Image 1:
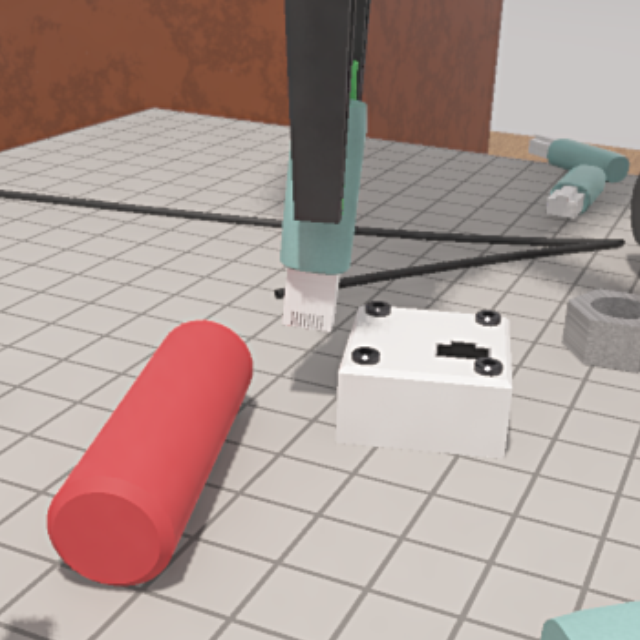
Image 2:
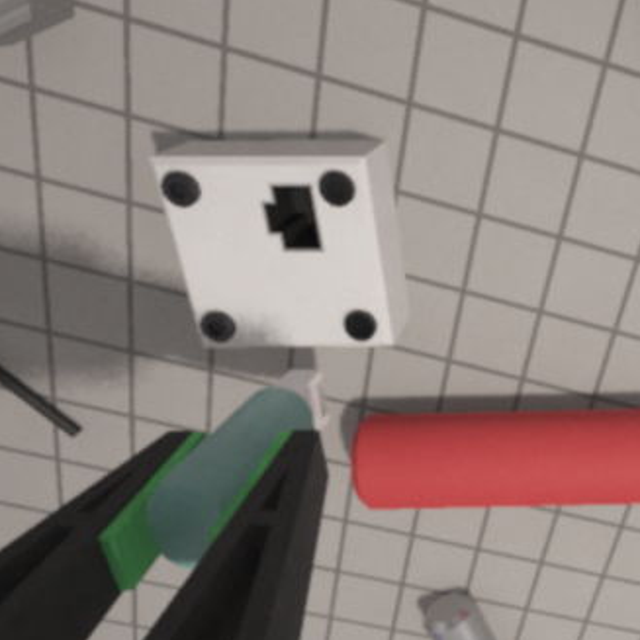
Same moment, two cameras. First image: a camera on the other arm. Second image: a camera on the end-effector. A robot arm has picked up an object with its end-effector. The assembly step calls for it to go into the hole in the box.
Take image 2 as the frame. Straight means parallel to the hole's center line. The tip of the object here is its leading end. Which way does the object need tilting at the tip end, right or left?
Left
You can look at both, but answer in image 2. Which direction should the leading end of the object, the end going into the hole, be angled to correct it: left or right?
left
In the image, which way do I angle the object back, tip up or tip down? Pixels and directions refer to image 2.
Tip up
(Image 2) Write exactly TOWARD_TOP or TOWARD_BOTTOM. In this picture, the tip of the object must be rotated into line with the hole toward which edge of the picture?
TOWARD_TOP
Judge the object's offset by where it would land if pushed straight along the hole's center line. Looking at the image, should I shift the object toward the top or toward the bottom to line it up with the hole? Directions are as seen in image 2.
Shift it toward the top of the image.
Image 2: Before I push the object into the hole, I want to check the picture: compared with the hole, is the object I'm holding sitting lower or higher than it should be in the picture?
lower
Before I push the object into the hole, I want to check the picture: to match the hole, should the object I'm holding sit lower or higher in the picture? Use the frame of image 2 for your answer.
higher
